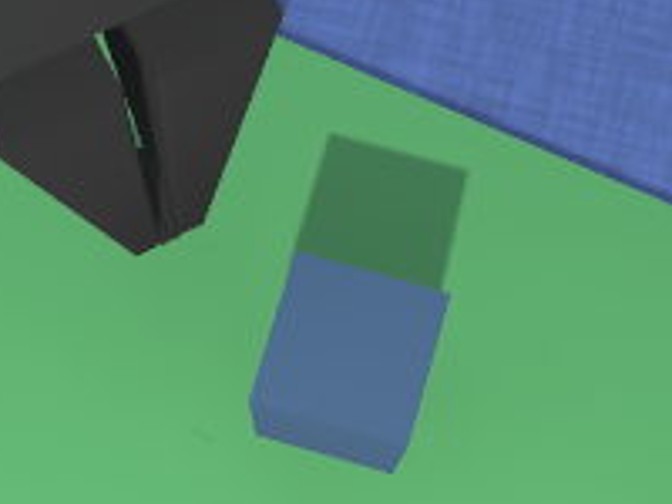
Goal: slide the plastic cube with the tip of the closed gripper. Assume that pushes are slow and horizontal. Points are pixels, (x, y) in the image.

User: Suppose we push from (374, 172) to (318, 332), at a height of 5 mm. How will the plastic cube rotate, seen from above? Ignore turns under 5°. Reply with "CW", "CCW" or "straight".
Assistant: CCW
